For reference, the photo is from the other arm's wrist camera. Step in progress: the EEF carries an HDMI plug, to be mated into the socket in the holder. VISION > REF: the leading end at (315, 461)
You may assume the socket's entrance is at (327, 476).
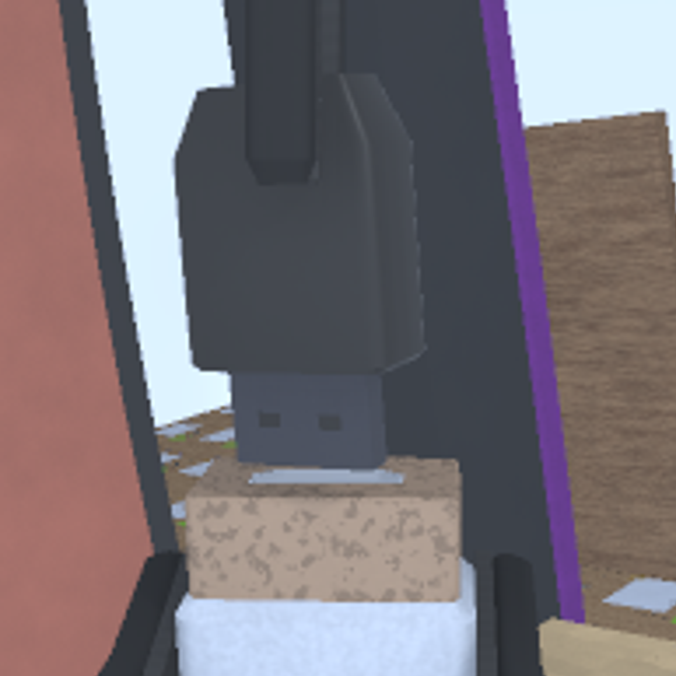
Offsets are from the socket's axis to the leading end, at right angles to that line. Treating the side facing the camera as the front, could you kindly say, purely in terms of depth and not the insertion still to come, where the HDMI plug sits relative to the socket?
In front of it

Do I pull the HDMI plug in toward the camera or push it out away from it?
Push it out away from the camera, 8.7 mm.

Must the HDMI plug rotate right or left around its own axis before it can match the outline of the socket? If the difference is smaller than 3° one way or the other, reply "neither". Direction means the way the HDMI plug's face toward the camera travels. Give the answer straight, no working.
Right

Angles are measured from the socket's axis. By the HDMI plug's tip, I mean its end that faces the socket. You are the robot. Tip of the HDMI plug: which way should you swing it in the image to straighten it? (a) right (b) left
b

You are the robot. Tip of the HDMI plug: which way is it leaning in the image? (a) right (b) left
a
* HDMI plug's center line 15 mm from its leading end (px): (301, 296)
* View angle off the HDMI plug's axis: 75°
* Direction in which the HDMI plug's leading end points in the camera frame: [0.06, 0.98, 0.19]
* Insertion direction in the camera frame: [0.00, 0.99, 0.17]
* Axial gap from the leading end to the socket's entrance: 3.7 mm
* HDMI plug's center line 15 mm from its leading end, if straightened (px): (312, 295)
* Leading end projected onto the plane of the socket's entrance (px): (317, 500)
